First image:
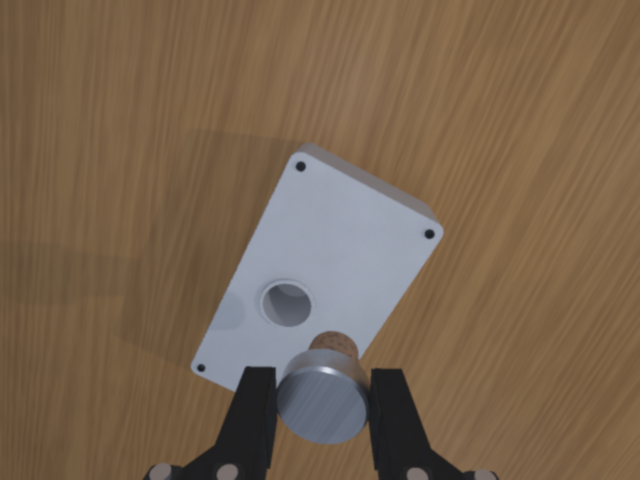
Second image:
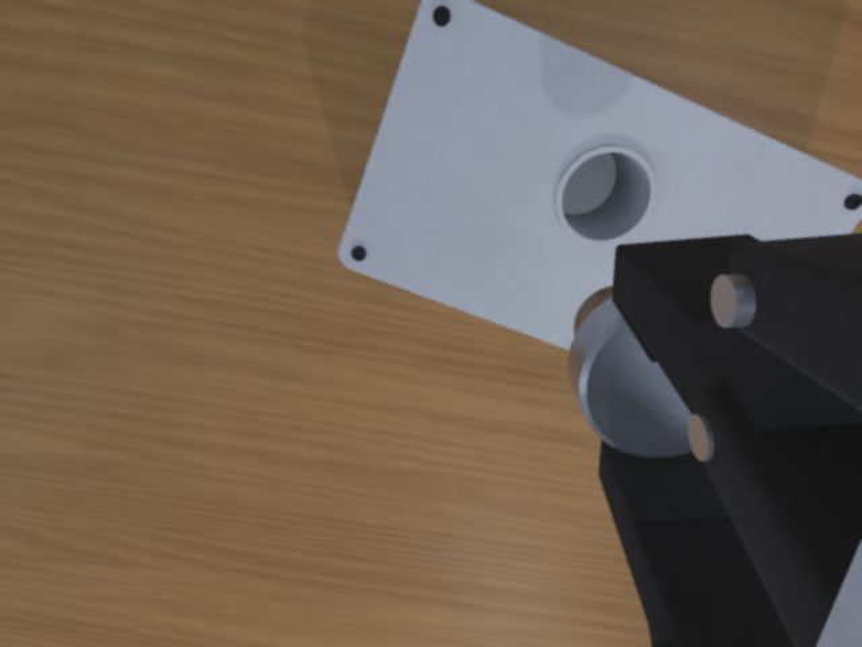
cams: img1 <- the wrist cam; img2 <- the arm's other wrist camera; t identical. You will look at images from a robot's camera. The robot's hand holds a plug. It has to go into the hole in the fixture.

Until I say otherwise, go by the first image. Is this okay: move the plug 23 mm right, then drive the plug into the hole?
No. That move goes the wrong way. Swing the plug's back end 5° right, pivoting on its leading end. Shift the plug 23 mm left. Then slide it straight in.
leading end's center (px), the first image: (334, 352)
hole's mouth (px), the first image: (286, 305)
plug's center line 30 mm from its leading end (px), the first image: (320, 407)
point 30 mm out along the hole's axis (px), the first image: (274, 344)
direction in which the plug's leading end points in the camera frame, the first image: [0.17, -0.33, 0.93]
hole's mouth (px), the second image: (606, 198)
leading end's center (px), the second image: (615, 325)
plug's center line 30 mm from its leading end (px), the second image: (668, 383)
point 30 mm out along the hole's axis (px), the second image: (647, 229)
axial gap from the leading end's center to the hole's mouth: 27 mm
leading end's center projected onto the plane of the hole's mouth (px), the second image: (586, 283)
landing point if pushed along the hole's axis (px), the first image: (336, 316)
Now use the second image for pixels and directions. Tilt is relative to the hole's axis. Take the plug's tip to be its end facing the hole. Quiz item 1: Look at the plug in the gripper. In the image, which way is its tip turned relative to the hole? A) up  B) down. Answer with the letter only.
B
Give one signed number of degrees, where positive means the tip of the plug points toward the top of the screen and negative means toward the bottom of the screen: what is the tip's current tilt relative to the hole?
-5
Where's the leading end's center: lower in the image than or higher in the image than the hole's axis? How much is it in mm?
lower, 23 mm
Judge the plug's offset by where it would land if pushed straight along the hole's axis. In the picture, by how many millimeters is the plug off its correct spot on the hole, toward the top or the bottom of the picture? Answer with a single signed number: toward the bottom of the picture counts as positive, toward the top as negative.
+23 mm
